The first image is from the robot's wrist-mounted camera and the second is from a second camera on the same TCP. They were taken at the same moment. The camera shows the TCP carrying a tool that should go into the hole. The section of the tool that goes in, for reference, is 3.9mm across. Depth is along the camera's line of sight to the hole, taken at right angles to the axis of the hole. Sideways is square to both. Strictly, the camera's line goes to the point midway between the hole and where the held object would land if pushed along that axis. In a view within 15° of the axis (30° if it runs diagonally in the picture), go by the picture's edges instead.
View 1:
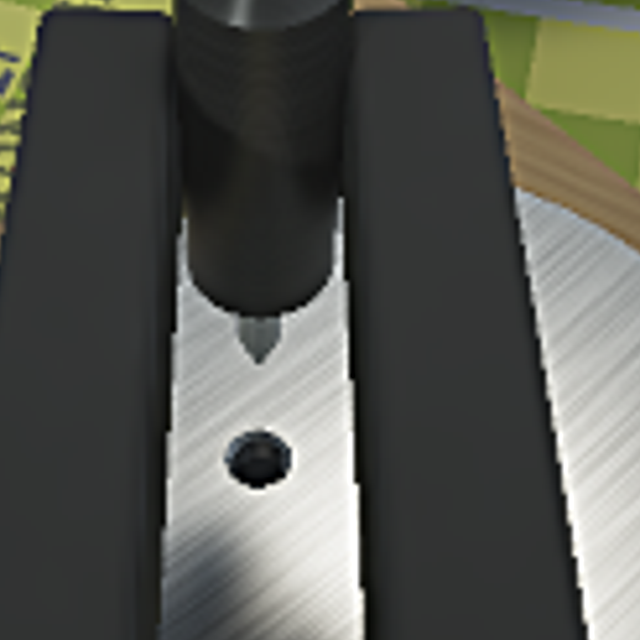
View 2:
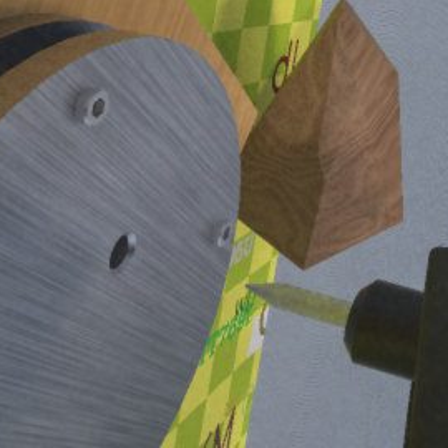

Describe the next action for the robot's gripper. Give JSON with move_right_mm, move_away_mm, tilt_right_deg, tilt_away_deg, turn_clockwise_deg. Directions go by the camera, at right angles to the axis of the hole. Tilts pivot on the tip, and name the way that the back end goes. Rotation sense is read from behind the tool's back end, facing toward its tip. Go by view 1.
{"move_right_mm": -0.1, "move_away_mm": -0.7, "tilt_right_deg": 0, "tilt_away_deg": 0, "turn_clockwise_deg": 0}
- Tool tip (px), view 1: (259, 362)
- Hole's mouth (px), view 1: (258, 459)
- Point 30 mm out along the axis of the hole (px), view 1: (258, 324)
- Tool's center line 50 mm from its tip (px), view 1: (262, 41)
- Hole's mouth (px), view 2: (122, 253)
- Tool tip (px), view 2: (245, 285)
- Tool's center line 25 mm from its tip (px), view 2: (397, 329)
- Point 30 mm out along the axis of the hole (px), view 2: (296, 302)
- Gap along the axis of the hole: 21.1 mm
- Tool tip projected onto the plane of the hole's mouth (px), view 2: (125, 251)
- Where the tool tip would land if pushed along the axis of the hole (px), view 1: (259, 453)
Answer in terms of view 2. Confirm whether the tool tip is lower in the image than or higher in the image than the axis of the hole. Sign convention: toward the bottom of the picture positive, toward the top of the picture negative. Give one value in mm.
-0.4
